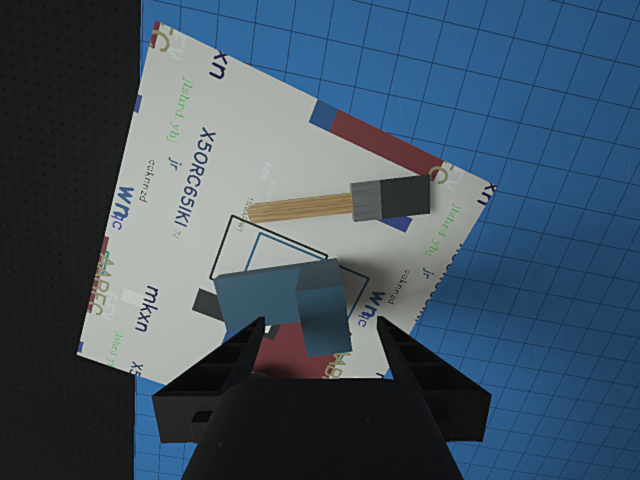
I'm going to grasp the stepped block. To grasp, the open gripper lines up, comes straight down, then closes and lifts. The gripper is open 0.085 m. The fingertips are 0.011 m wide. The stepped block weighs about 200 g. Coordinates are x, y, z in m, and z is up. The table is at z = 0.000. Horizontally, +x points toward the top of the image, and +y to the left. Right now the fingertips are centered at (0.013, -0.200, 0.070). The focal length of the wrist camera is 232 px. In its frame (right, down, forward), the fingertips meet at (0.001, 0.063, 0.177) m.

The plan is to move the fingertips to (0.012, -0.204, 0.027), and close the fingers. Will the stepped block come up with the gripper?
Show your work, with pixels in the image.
Open fingertips: (279, 297) and (369, 296)
Their height above the table: 0.027 m
Way in: clear.
The fingers overlap it by 0.041 m from their tips.
Width at the pads: 0.039 m
Once gripped, the pads press on it about 10° from head-on.
Weight: about 200 g
Center of mass: (301, 299), 0.020 m horizontally from the middle of where it's gripped
The pads can hold that.
Answer: Yes.

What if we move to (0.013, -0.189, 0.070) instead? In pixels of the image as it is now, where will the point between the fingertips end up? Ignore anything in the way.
(305, 322)

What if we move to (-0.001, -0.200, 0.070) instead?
(320, 338)
